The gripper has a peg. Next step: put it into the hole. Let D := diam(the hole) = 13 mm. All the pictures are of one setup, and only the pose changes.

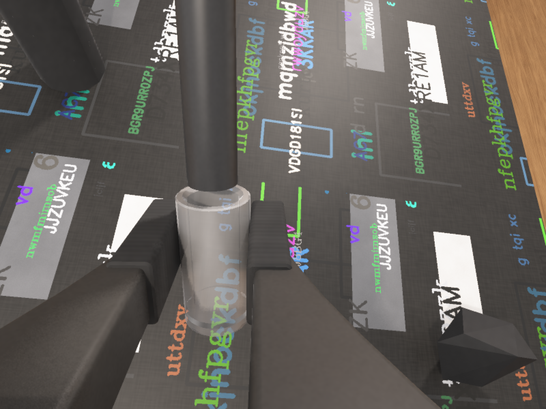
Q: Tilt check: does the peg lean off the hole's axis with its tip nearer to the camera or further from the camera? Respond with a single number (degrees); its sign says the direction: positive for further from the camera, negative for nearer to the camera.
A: 0

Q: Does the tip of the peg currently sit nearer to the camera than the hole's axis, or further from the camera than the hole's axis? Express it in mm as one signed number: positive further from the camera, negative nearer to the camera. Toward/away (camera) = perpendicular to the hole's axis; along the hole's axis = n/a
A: 0.0
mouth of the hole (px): (213, 194)
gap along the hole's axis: 3.2 mm

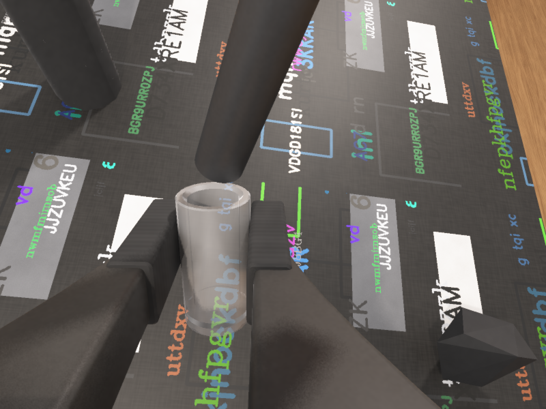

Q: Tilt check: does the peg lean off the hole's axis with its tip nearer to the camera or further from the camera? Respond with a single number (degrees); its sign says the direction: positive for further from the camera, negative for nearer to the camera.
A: 31

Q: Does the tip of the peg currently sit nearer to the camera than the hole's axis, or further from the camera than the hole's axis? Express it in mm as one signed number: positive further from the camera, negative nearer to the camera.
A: 2.0
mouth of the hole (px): (213, 194)
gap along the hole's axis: 7.3 mm

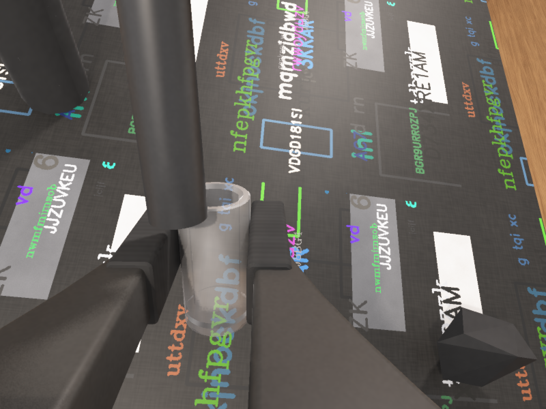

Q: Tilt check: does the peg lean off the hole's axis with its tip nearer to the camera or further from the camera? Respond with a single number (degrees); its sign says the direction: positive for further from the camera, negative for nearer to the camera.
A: -2

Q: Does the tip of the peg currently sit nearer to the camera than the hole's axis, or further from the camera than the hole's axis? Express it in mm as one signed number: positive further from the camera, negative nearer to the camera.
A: -13.5
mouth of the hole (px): (213, 194)
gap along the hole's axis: 0.8 mm

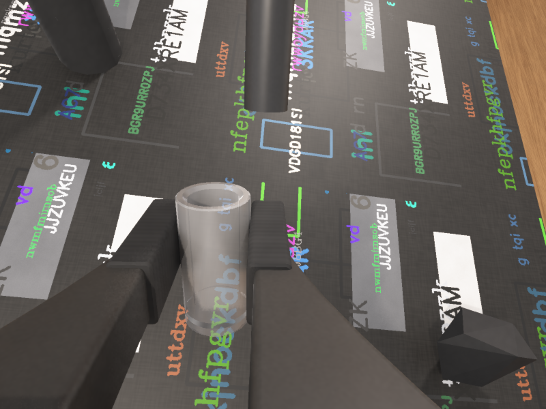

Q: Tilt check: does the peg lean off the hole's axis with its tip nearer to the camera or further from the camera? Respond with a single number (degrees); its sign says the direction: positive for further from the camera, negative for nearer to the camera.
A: -1

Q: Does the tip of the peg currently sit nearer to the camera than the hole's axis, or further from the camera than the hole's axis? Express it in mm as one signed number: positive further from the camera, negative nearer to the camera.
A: 19.7
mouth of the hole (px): (213, 194)
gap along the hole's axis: 17.7 mm

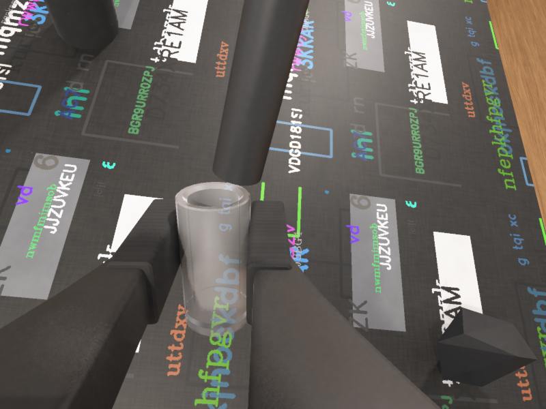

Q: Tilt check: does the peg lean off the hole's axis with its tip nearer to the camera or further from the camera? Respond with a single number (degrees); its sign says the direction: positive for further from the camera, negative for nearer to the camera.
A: 10

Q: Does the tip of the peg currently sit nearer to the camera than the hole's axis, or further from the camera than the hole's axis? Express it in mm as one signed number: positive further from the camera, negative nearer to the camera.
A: 0.6
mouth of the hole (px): (213, 194)
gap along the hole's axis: 5.4 mm

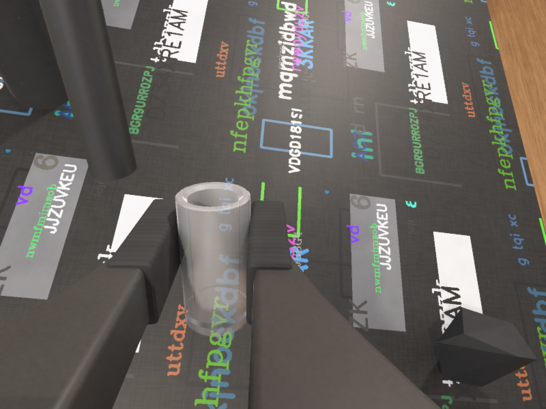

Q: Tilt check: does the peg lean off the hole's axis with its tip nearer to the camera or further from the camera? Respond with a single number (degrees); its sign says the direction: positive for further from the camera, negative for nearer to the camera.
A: 9

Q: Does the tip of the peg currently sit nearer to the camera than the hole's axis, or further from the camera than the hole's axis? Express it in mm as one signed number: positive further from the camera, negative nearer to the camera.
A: 21.6
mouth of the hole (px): (213, 194)
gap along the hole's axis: 1.2 mm

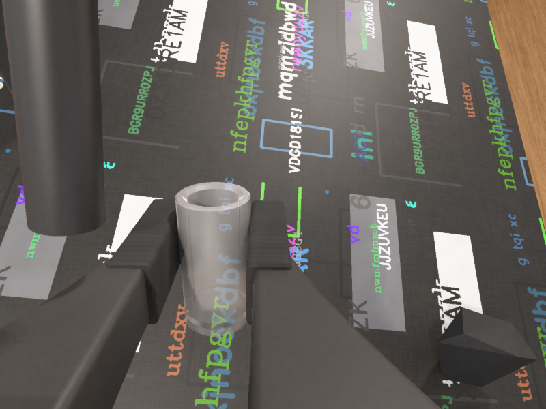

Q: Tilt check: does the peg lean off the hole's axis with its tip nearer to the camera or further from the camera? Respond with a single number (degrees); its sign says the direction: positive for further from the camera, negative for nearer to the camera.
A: -2

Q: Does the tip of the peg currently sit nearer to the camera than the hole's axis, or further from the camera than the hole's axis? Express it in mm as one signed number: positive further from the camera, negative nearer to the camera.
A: -18.2
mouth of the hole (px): (213, 194)
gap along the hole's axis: 5.1 mm

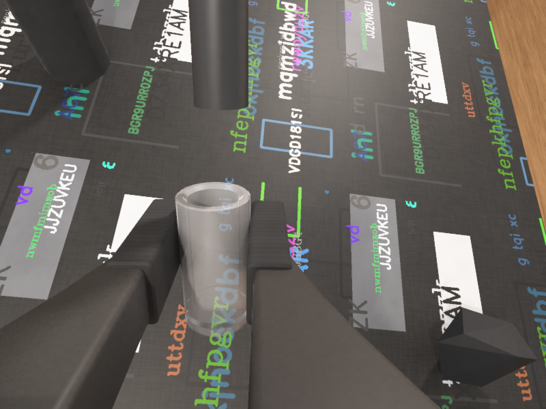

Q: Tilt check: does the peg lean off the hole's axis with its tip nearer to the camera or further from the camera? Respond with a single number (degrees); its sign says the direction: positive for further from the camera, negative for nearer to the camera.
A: 0

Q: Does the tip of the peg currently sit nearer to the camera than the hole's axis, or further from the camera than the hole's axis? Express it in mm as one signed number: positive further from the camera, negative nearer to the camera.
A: 0.7
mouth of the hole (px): (213, 194)
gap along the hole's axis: 21.5 mm
